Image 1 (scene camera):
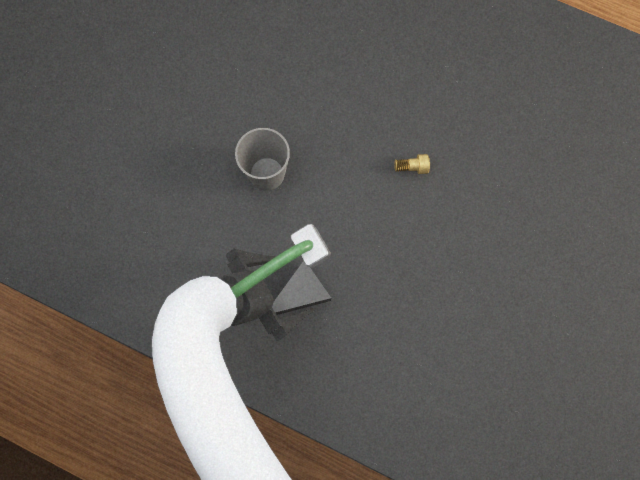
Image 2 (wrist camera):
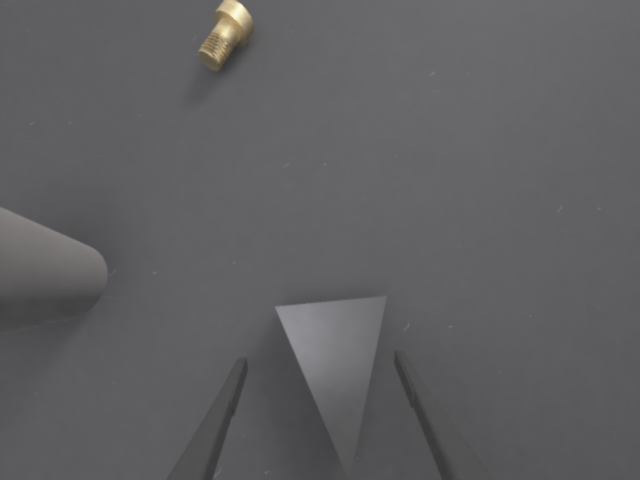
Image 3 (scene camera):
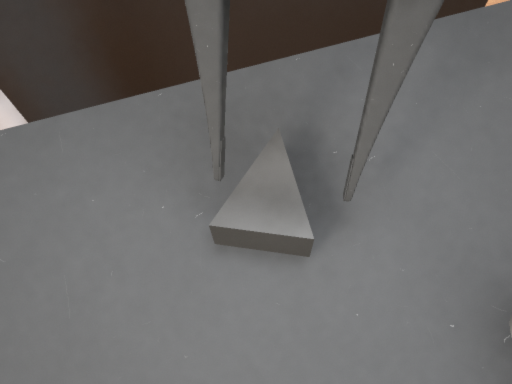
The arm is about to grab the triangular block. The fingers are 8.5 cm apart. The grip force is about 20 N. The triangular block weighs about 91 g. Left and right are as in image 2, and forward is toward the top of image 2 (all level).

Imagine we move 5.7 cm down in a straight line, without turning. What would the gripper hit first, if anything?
The table
